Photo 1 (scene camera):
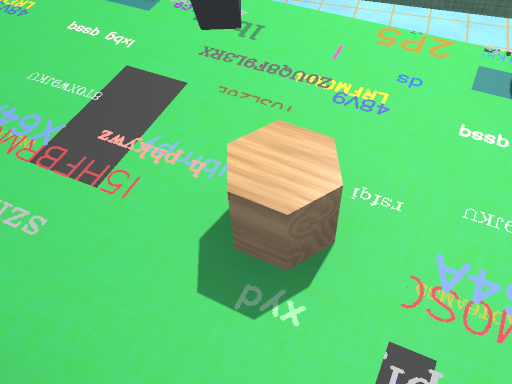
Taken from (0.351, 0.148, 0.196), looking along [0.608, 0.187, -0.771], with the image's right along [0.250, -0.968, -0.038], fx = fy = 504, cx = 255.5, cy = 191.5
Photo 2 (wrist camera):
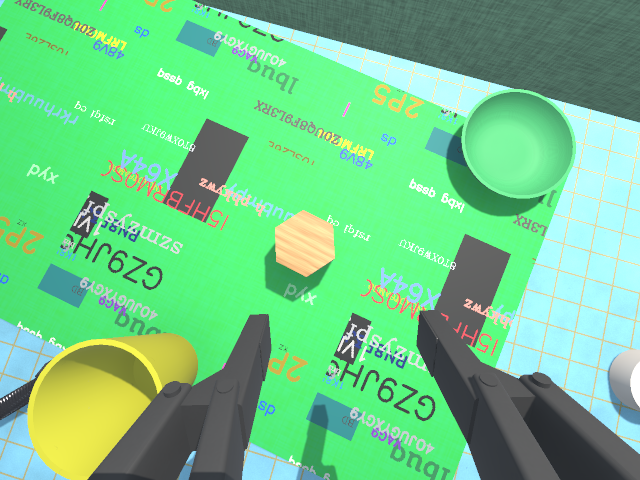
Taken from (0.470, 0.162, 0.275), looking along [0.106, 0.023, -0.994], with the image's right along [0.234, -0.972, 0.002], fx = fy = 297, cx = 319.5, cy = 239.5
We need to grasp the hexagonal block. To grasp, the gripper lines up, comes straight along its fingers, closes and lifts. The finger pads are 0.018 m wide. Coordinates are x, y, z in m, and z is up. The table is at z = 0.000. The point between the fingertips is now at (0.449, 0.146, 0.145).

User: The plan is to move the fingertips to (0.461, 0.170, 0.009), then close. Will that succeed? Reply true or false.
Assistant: false

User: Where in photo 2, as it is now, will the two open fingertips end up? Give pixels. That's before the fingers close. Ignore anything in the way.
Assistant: (272, 281) and (343, 279)

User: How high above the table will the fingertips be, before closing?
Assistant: 0.009 m

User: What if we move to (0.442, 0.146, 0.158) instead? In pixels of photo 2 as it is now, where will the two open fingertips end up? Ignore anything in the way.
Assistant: (259, 356) and (426, 352)

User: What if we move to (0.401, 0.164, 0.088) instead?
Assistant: (236, 385) and (341, 383)

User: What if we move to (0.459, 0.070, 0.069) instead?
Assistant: (401, 321) and (494, 319)

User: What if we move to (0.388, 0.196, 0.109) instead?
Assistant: (160, 411) and (280, 408)
